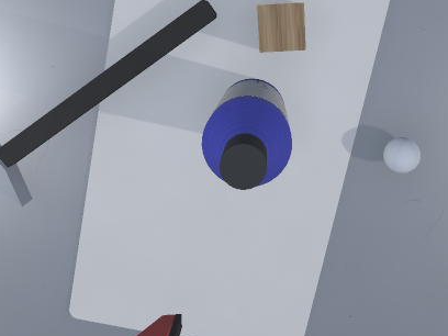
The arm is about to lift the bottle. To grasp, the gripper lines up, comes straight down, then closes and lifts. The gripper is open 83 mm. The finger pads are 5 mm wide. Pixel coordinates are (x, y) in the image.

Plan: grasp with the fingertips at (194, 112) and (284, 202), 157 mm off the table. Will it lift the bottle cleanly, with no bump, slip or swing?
Yes
